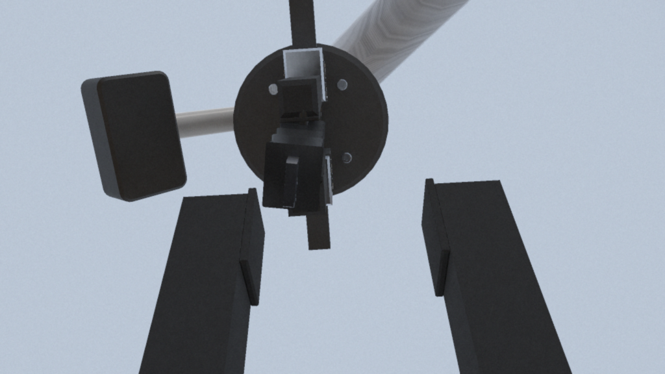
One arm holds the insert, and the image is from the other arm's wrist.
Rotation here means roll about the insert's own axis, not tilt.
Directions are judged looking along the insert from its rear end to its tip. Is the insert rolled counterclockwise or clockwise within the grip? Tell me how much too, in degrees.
counterclockwise, 9°
